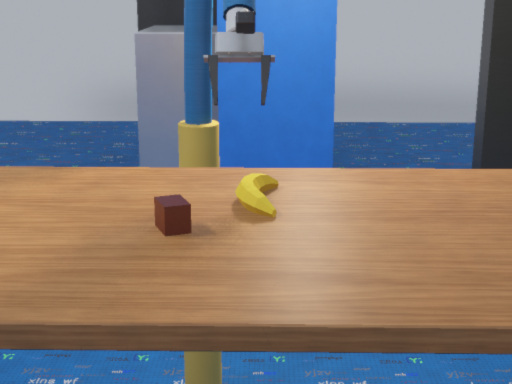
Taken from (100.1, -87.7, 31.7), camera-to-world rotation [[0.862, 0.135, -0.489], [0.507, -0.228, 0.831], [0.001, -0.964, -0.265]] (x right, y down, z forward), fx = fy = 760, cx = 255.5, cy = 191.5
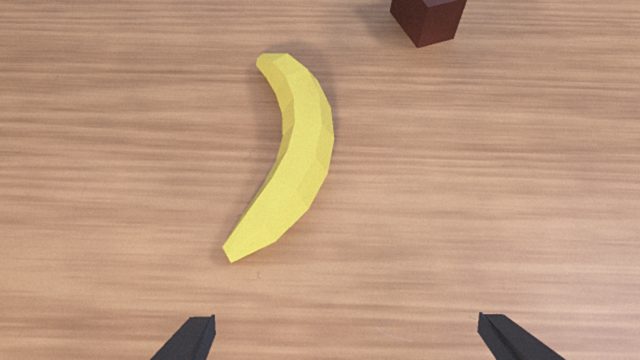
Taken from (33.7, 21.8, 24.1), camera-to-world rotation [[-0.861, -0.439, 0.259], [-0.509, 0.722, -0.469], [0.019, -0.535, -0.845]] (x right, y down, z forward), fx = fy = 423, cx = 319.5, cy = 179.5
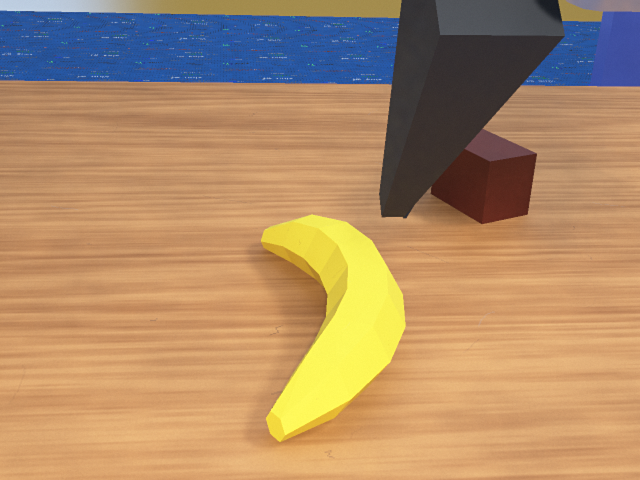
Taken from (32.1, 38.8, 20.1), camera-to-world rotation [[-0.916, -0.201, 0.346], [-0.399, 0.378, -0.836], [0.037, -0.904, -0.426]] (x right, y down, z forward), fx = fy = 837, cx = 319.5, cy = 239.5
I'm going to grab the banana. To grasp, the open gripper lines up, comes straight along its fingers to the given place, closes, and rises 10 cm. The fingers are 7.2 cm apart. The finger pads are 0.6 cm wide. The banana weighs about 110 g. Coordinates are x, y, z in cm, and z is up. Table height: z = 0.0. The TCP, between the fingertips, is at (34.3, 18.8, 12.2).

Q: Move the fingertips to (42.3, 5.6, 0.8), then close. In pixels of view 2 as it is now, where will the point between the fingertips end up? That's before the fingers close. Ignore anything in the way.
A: (325, 137)

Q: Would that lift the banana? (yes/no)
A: yes

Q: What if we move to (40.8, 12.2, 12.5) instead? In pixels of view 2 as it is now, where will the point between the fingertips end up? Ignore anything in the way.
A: (284, 79)

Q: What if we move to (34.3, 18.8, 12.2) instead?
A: (348, 323)

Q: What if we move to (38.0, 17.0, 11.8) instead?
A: (273, 217)

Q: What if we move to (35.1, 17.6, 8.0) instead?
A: (336, 311)
